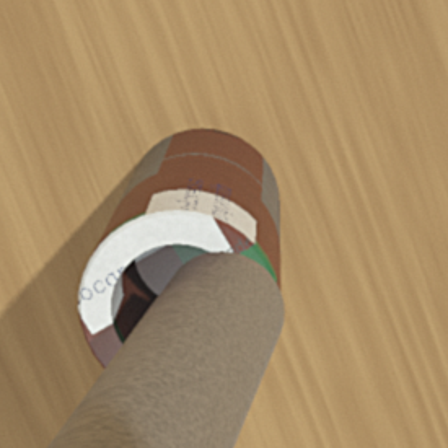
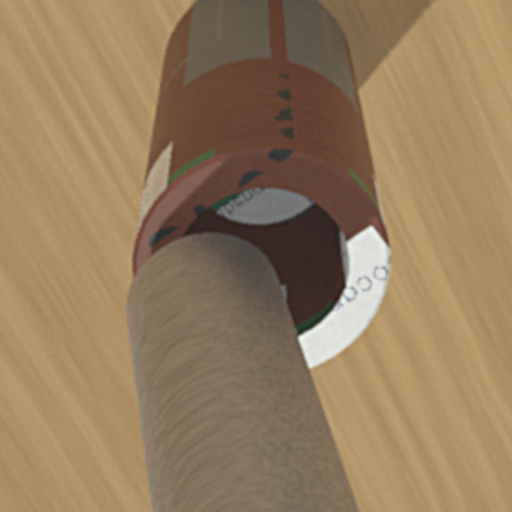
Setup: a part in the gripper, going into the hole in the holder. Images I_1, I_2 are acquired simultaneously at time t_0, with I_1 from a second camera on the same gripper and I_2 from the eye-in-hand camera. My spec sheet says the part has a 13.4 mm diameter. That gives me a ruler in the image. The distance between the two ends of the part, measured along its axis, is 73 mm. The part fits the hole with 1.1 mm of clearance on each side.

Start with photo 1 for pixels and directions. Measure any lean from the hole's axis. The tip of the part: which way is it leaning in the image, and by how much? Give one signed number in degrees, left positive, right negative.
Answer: -8°

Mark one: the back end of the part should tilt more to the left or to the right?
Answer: right

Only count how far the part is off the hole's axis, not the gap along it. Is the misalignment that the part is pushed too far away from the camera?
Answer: No

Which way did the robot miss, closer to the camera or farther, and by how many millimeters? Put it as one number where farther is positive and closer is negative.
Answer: -2 mm

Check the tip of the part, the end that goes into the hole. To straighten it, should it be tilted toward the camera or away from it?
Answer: Away from it

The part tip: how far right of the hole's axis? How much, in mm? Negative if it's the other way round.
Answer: 5
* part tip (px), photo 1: (224, 309)
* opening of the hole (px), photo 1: (178, 309)
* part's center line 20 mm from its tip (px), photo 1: (185, 378)
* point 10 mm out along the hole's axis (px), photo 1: (171, 340)
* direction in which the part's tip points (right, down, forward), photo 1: [0.25, -0.25, 0.94]
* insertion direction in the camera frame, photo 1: [0.11, -0.24, 0.96]
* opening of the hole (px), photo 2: (262, 267)
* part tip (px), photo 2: (204, 303)
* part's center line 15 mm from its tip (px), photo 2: (226, 397)
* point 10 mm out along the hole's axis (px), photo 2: (264, 326)
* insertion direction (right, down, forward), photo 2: [-0.12, -0.30, 0.95]
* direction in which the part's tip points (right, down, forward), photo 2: [-0.27, -0.27, 0.92]
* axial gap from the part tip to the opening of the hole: 3 mm
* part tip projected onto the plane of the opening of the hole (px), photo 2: (205, 285)
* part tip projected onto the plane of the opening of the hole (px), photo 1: (225, 300)

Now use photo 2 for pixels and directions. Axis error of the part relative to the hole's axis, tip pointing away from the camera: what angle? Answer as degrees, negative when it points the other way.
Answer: 1
